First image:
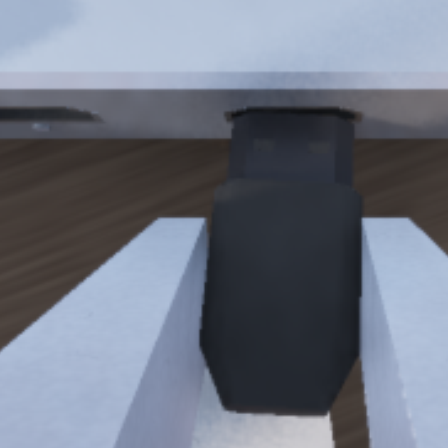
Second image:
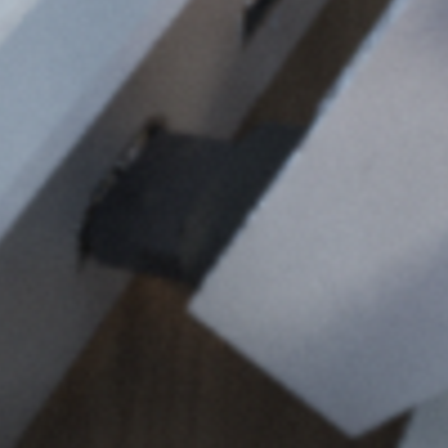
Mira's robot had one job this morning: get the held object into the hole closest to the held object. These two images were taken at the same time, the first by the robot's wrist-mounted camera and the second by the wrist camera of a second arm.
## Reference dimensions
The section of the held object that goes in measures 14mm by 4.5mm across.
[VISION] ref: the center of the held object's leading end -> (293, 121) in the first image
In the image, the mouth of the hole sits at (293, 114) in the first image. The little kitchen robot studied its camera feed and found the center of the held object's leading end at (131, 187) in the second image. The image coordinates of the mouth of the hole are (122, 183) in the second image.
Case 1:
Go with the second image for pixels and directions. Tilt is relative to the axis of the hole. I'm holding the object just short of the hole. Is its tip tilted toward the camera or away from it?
Away from the camera.
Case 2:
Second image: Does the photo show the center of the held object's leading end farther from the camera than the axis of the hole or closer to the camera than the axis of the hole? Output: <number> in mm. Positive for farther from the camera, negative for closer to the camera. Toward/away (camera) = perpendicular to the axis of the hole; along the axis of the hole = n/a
0
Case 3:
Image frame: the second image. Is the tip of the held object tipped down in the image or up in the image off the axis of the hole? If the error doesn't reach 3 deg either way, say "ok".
Down
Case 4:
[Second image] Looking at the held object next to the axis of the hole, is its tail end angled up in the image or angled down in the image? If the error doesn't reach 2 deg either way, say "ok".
Up
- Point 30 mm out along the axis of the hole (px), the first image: (292, 387)
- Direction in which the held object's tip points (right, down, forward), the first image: [0.05, -0.88, 0.47]
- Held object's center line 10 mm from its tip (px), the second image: (240, 207)
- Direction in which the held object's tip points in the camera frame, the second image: [-0.86, -0.11, 0.50]
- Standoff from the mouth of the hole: 1 mm
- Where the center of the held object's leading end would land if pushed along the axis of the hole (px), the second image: (122, 184)
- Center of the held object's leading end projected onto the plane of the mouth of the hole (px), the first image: (293, 114)
